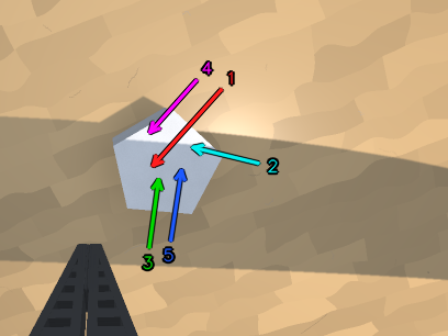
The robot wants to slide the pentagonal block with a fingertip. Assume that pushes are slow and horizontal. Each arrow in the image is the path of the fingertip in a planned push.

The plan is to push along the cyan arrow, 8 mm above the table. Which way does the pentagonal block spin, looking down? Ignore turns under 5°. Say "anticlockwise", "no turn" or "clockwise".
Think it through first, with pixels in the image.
The push goes from (258, 163) to (193, 147).
In the image, it goes mostly left.
The center of mass is at (161, 162).
The push's line passes above the center of mass.
Pushing left, above the center of mass, turns it counterclockwise.
Answer: anticlockwise
